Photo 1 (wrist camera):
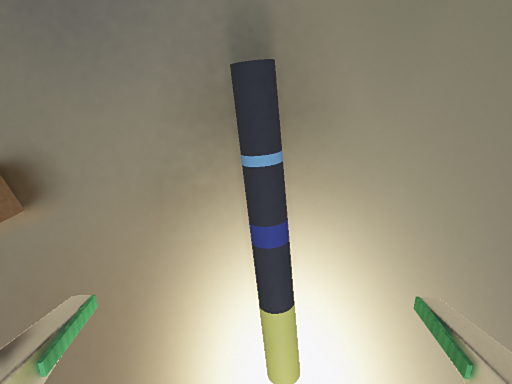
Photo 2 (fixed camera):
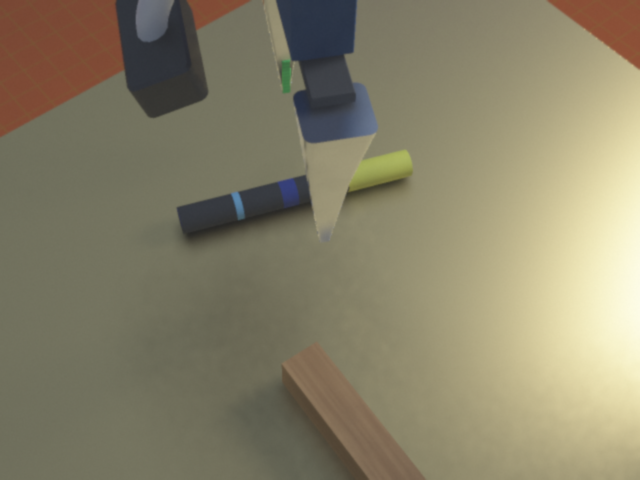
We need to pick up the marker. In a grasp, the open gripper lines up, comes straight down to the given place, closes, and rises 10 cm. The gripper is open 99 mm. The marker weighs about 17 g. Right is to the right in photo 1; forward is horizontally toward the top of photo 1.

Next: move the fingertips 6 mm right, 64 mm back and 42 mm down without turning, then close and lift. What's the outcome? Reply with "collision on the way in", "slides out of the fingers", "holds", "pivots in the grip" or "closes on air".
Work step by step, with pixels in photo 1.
Open fingertips: (168, 359) and (368, 360)
Their height above the table: 3 mm
Way in: clear.
The fingers overlap it by 13 mm from their tips.
Width at the pads: 15 mm
Once gripped, the pads press on it head-on.
Weight: about 17 g
Center of mass: (270, 241), 68 mm horizontally from the middle of where it's gripped
The pads can hold that.
Answer: holds

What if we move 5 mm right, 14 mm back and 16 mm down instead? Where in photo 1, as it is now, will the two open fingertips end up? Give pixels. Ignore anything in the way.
(137, 307) and (403, 308)

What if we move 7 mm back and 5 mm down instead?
(107, 309) and (404, 311)

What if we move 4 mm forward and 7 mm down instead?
(105, 275) and (406, 277)
